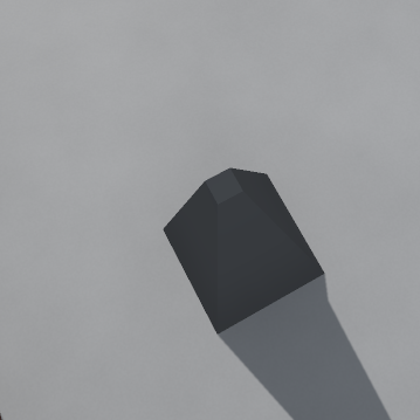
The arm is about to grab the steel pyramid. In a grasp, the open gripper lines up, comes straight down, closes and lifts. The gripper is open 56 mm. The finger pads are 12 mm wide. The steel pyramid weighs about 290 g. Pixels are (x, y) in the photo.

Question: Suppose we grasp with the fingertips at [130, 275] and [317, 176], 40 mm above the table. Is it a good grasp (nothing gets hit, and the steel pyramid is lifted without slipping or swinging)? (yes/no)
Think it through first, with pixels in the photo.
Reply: Way in: clear.
The fingers overlap it by 26 mm from their tips.
Width at the pads: 18 mm
Once gripped, the pads press on it about 15° from head-on.
Weight: about 290 g
Center of mass: [238, 235], 1 mm horizontally from the middle of where it's gripped
The pads can hold that.
Answer: yes
